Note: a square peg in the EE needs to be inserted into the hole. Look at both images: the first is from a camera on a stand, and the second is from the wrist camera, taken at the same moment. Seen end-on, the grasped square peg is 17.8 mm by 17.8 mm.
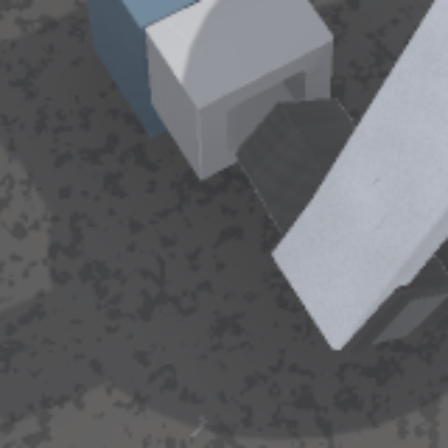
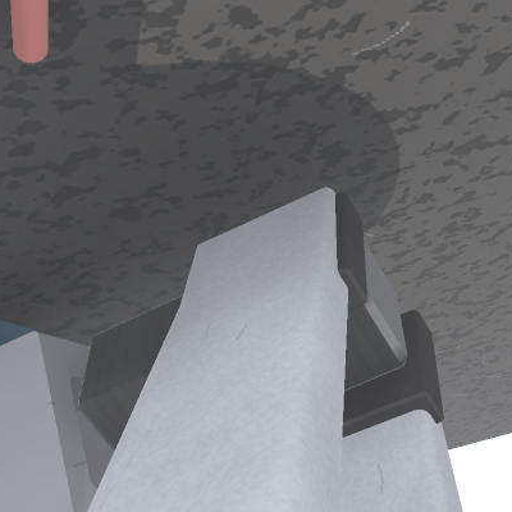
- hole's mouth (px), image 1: [266, 111]
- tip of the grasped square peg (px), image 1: [284, 122]
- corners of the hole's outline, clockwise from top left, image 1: [226, 109], [306, 68], [304, 112], [227, 152]
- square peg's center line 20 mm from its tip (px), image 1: [332, 201]
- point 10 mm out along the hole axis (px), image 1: [291, 149]
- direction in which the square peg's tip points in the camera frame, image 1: [-0.48, -0.76, 0.45]
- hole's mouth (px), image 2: [112, 435]
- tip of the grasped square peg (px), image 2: [111, 407]
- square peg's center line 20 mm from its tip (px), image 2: [218, 360]
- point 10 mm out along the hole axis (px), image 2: [164, 413]
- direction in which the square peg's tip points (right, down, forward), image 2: [-0.89, 0.41, 0.21]
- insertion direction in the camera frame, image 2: [-0.88, 0.39, 0.26]
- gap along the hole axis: 2 mm
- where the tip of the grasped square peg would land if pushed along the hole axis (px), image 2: [98, 412]
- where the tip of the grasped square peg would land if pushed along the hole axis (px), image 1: [277, 113]

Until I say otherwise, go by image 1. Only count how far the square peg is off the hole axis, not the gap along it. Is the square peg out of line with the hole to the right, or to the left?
right

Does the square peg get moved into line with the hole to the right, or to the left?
left

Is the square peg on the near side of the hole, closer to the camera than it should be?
No

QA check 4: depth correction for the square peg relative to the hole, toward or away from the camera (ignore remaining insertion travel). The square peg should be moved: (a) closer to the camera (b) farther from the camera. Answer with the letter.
a

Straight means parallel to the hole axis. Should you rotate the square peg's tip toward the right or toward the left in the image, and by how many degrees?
Toward the left, 3°

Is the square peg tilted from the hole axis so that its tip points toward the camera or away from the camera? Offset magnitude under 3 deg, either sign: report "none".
none

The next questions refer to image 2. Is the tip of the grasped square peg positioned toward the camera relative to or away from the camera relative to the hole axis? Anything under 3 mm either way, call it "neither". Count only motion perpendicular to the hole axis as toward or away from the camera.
neither

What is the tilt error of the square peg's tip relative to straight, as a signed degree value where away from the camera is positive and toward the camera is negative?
-3°
